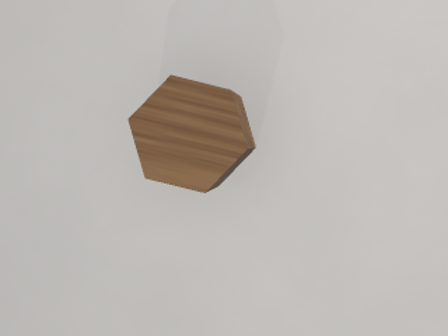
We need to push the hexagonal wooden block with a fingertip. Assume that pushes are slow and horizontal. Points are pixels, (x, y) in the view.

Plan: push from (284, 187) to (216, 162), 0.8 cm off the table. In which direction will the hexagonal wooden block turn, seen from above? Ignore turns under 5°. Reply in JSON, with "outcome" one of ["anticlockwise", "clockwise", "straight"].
{"outcome": "clockwise"}
